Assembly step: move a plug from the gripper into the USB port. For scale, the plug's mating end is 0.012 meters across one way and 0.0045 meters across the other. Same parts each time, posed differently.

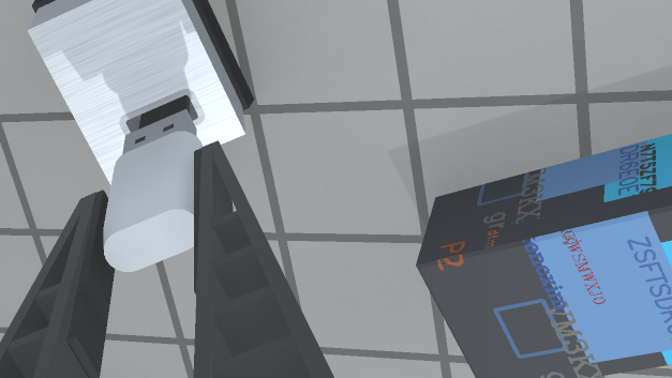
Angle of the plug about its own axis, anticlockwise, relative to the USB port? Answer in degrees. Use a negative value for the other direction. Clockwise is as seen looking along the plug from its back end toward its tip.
0
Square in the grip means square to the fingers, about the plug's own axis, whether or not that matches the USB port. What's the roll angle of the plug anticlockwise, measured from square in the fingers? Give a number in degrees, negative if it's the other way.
0
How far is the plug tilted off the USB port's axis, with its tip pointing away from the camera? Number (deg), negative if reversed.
0
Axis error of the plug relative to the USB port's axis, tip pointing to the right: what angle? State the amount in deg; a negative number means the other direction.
0
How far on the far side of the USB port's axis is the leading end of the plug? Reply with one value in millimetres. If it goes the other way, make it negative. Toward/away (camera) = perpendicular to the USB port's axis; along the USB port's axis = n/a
0.0
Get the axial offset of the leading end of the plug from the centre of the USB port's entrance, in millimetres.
6.3

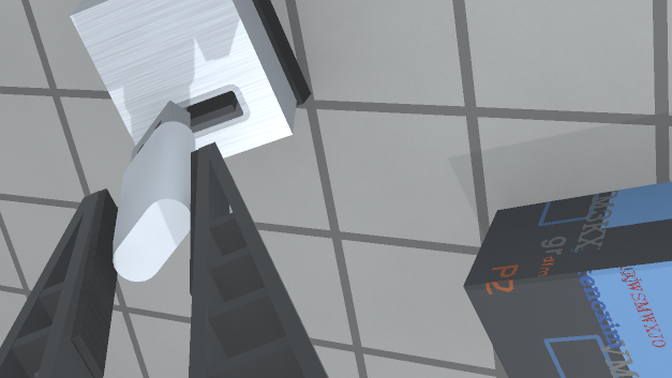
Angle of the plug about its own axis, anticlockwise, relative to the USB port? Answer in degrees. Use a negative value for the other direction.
31
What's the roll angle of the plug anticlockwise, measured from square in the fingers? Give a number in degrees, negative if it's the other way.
30
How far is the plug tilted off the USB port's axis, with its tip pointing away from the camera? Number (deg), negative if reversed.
6
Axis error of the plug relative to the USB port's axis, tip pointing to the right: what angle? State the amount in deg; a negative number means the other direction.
-6
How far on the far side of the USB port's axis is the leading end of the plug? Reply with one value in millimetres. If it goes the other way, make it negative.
5.7
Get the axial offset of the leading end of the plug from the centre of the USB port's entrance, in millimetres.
1.0

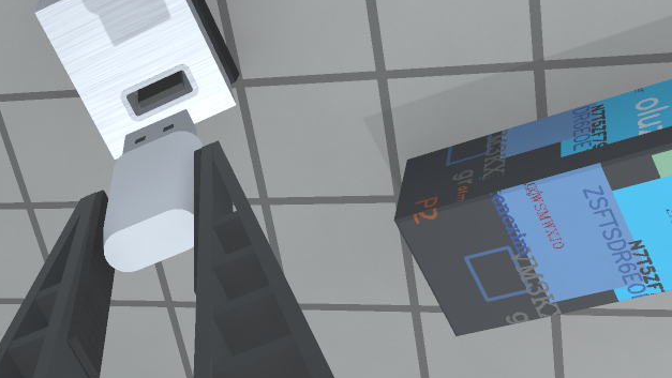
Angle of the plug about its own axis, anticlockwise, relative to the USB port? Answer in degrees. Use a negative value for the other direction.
0
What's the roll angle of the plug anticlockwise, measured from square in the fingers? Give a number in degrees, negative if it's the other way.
0
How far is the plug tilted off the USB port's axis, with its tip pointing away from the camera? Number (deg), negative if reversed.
1
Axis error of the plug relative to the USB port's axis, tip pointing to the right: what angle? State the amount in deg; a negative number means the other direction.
4
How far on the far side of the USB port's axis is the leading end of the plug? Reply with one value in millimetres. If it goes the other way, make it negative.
-1.4
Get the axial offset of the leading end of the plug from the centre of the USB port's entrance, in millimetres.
23.5

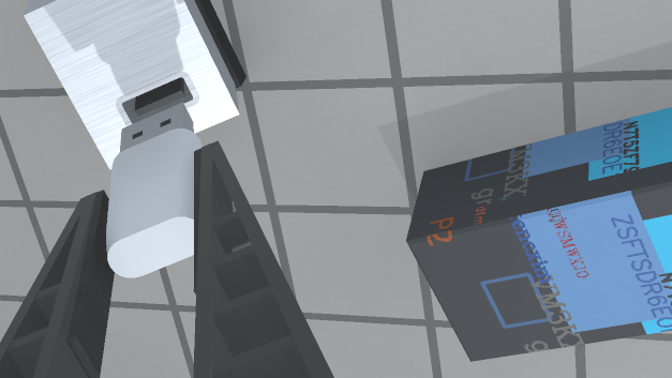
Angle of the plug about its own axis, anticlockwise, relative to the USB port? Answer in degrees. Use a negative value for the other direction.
0
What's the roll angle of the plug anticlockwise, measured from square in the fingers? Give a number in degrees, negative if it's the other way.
0
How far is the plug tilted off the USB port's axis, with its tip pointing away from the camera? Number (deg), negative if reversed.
0
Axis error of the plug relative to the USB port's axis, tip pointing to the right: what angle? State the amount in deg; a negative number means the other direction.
0
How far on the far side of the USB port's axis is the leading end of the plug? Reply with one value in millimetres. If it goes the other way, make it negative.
0.1
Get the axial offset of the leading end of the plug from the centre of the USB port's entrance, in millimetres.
10.5

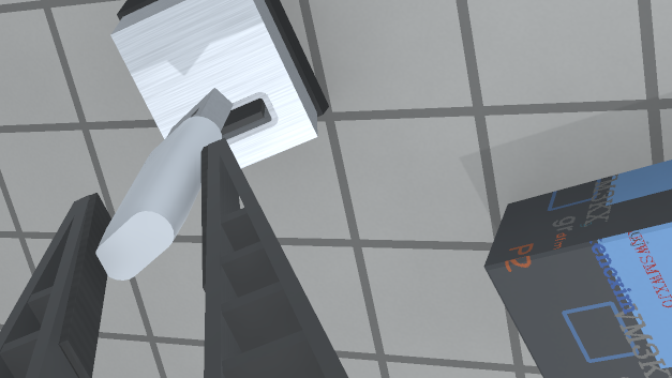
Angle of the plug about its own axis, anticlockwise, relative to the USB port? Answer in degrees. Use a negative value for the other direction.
22
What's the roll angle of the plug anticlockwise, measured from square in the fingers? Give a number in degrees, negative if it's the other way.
24
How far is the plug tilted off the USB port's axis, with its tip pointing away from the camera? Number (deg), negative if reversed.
-10
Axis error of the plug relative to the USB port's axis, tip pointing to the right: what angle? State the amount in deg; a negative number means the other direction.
7
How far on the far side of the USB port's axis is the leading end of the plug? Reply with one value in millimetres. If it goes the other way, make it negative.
-5.2
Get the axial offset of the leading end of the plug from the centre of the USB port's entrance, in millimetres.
16.2

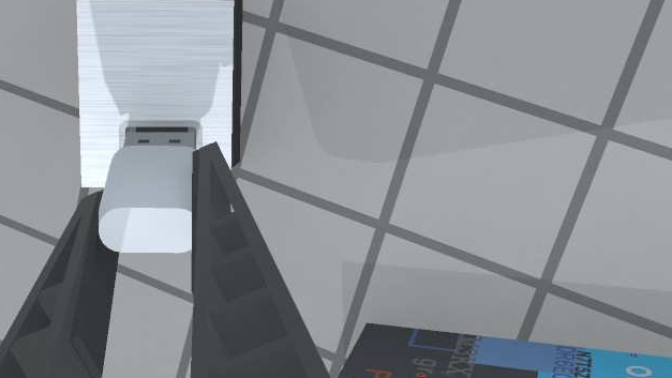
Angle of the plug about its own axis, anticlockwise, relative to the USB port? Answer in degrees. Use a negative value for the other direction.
0
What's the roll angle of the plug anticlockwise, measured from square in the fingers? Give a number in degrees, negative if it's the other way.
-25
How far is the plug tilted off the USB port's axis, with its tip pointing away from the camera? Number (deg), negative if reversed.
0
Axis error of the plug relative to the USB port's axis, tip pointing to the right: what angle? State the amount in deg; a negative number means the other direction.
0
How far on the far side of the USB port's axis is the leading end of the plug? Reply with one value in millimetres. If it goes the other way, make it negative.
0.3
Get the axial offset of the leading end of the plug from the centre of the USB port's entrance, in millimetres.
1.3
